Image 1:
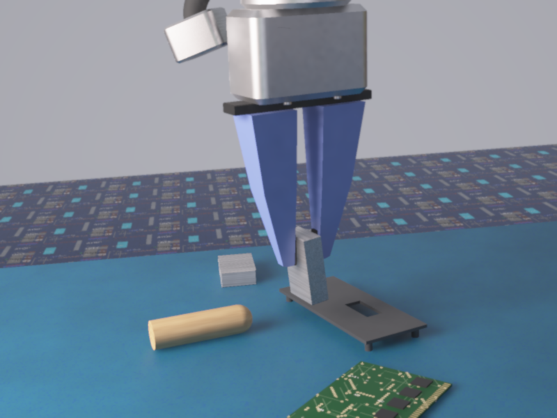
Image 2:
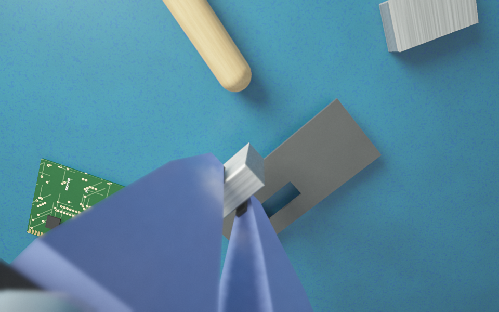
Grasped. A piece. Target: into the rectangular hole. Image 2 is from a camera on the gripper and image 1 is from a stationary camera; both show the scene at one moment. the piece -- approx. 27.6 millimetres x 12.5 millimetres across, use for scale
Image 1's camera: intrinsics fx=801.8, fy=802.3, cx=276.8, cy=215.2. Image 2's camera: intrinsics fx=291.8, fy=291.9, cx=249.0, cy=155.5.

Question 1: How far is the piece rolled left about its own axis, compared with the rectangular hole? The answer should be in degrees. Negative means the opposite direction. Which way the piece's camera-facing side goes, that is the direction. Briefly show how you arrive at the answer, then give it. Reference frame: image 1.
Across its tip, its midline runs from [302, 299] to [316, 294]
Matched to the rectangular hole, that would run from [302, 299] to [316, 294]
So it's rolled about 0°
Final answer: 0
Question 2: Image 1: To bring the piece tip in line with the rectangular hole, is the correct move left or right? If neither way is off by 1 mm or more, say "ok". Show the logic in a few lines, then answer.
Tip at [309, 296], rectangular hole at [363, 308]
Gap along the axis ≈ 17.7 mm
Pushed straight in, it lands at [310, 321]
Its miss has a component of 53.1 px left
Scale that way ≈ 1.5 px/mm
Offset = 53.1 / 1.5 = 35.4 mm
Final answer: Right
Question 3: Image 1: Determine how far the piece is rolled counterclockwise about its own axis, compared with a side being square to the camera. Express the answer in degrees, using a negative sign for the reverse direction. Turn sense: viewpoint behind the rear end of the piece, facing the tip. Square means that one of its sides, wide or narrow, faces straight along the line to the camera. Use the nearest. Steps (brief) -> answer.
Across its tip, its midline runs from [302, 299] to [316, 294]
Square to the camera, that would run from [301, 297] to [318, 295]
So it's rolled about 27° counterclockwise
Final answer: 27
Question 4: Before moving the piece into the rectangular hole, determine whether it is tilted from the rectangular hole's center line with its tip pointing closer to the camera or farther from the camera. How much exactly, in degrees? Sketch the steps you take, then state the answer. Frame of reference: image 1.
Tip at [309, 296]
30 mm back along its center line: [303, 253]
If it were straight, that would be at [307, 252]
The difference has a component of 0.7 px closer to the camera
At about 0.48 px/mm, that's 0.7 / 0.48 = 1.5 mm
Its rear end leans asin(1.5 / 30) = 3° that way, so its tip points farther from the camera
Final answer: Farther, 3°
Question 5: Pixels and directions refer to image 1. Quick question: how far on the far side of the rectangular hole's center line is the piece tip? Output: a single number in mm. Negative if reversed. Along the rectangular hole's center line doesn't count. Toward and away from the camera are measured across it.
-20.7
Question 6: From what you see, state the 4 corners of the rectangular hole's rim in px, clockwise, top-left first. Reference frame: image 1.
[344, 304], [359, 300], [382, 312], [367, 317]
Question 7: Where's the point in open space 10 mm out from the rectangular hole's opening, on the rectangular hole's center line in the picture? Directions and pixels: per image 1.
[363, 294]
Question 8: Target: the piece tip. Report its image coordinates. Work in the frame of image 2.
[238, 166]
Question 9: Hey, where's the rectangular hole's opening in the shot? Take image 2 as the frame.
[279, 200]
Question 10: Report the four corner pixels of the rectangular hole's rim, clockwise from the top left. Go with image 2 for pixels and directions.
[257, 207], [290, 181], [302, 194], [269, 219]
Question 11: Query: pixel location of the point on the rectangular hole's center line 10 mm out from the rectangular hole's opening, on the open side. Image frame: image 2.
[281, 208]
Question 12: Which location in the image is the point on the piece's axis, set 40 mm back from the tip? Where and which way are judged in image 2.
[231, 191]
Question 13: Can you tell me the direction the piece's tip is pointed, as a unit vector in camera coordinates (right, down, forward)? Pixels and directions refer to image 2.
[0.04, -0.25, 0.97]
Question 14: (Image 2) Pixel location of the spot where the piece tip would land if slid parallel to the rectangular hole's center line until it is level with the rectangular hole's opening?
[238, 156]
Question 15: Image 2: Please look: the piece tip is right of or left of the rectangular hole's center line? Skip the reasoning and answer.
Left
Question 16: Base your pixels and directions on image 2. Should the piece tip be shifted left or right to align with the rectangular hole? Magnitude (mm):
Right, 22.3 mm
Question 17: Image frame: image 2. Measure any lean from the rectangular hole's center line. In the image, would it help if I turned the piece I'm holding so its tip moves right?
No
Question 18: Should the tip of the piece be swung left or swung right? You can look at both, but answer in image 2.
It should be swung left.
